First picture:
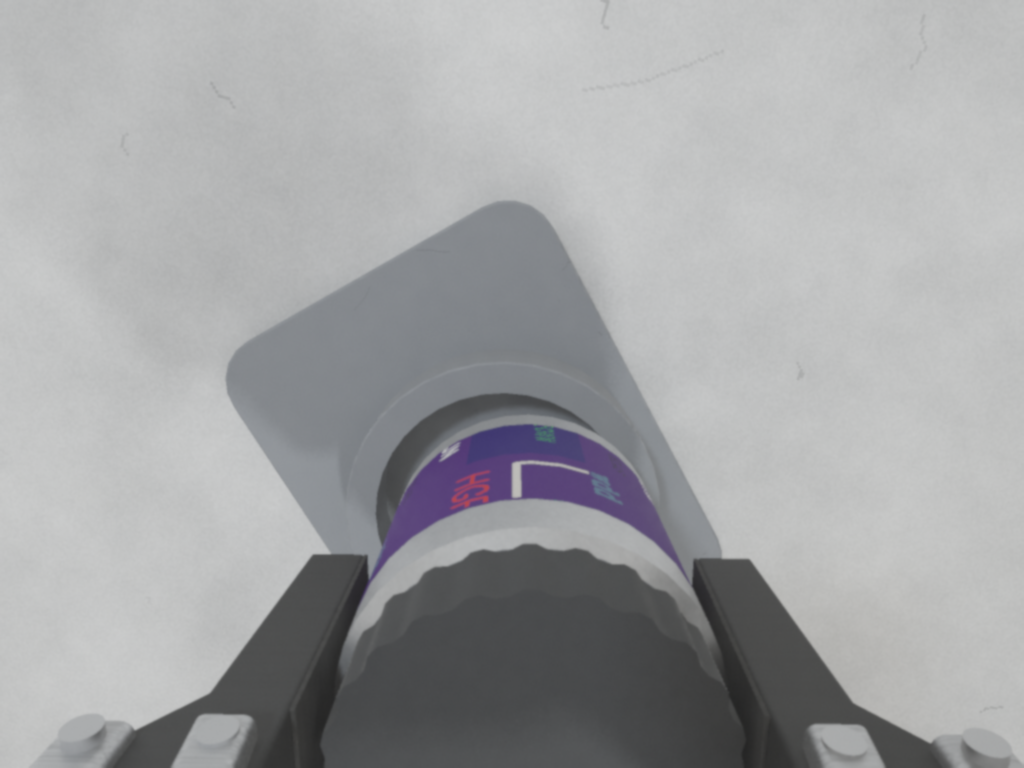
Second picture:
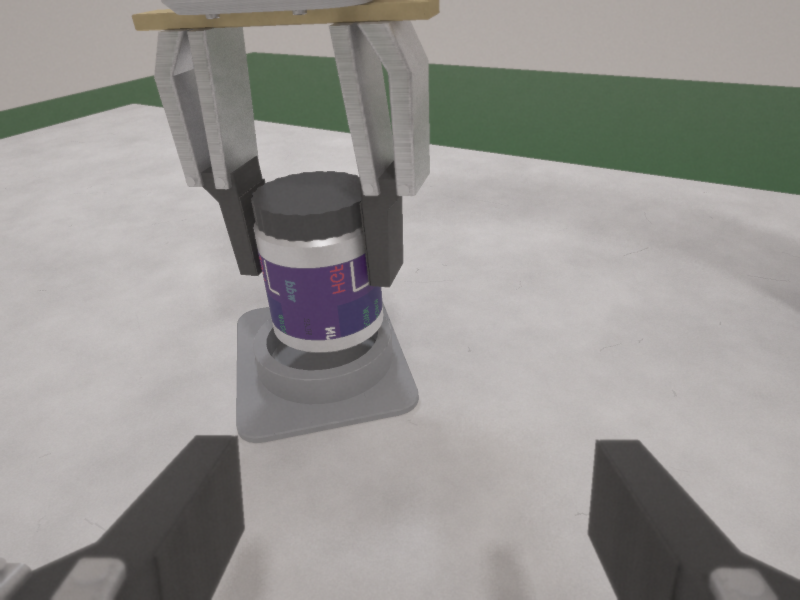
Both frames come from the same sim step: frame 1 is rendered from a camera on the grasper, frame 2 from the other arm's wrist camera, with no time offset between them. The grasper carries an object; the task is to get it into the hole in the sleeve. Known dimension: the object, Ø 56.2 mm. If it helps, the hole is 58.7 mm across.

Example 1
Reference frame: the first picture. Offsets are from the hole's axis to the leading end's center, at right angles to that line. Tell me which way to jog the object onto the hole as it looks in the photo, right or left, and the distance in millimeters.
Left, 5.1 millimeters

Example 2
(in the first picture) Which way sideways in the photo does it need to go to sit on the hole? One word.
left
